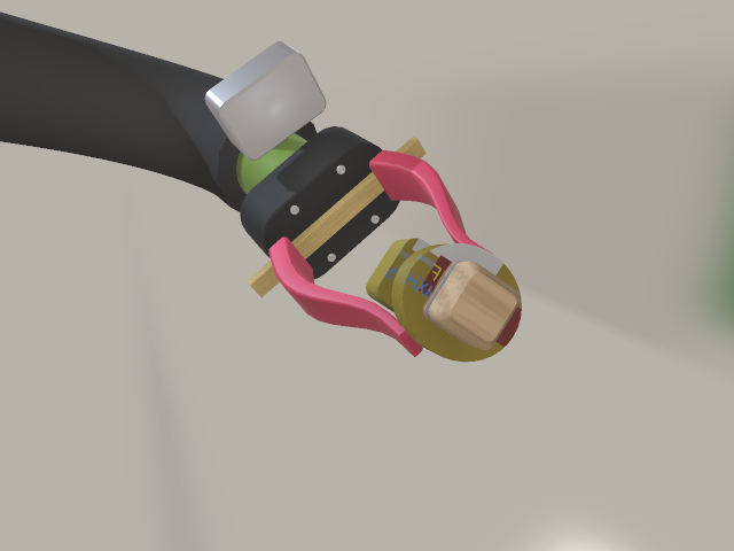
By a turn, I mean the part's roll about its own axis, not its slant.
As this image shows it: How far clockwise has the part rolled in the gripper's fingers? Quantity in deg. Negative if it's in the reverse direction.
-16
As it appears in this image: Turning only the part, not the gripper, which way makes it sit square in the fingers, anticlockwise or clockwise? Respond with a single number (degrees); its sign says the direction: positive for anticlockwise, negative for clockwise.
-16
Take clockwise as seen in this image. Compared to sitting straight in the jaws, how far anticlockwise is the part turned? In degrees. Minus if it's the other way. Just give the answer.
+16
